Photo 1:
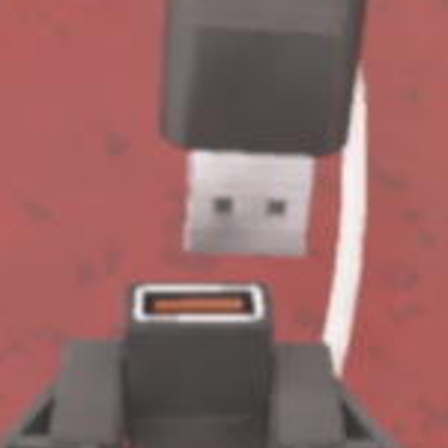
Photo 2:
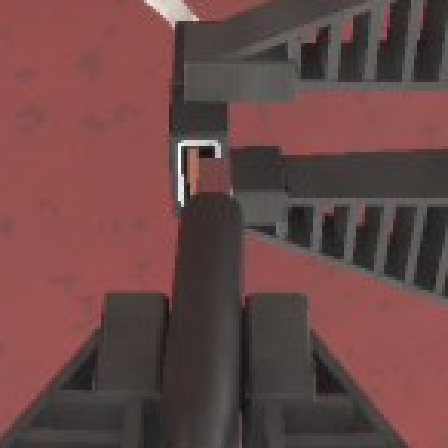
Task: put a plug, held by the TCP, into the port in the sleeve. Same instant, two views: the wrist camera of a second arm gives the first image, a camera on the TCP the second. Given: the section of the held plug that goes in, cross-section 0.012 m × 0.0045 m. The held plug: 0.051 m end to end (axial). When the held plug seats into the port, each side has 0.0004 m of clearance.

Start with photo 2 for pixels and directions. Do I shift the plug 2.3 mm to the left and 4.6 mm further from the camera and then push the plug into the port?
Not yet. Tilt the plug's back end 3.2° further from the camera, pivoting on its tip. Then make that move, and guide it straight in.
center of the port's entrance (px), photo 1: (198, 303)
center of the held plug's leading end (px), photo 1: (243, 244)
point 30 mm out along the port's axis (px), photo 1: (201, 47)
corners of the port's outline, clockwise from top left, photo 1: (141, 290), (254, 288), (258, 316), (140, 318)
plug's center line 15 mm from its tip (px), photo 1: (256, 110)
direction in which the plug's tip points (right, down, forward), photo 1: [-0.06, 0.90, 0.43]
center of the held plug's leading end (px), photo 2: (215, 193)
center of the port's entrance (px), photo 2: (199, 178)
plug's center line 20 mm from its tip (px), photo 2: (210, 288)
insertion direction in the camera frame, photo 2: [0.03, -0.55, 0.83]
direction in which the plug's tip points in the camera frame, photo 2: [0.07, -0.50, 0.86]
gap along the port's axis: 9.2 mm
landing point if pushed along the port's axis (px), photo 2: (215, 154)
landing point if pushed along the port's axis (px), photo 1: (240, 316)
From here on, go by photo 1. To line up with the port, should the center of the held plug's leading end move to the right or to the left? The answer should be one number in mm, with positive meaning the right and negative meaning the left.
-4.6
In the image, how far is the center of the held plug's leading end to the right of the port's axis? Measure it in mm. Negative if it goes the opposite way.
4.6
